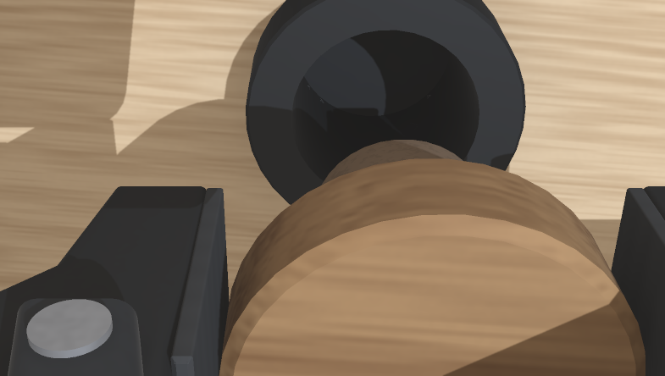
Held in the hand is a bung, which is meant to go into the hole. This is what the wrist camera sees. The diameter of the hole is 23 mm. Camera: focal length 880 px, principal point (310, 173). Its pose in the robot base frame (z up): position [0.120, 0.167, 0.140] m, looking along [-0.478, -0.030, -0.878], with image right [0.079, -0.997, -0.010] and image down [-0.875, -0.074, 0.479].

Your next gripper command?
It's lined up and straight, so push it straight in.
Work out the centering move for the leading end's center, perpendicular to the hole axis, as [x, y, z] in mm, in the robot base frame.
[0.1, 0.0, 0.0]
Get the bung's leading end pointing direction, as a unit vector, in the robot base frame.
[-0.01, 0.01, -1.00]
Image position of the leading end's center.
(399, 216)
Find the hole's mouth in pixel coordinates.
(385, 119)
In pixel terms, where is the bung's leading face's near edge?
(387, 140)
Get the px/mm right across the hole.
8.2
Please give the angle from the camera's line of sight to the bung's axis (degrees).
32°
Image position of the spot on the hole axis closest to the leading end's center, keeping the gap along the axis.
(399, 215)
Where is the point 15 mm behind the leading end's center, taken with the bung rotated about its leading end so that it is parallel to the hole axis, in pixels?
(413, 309)
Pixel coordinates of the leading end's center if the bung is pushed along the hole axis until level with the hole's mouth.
(384, 120)
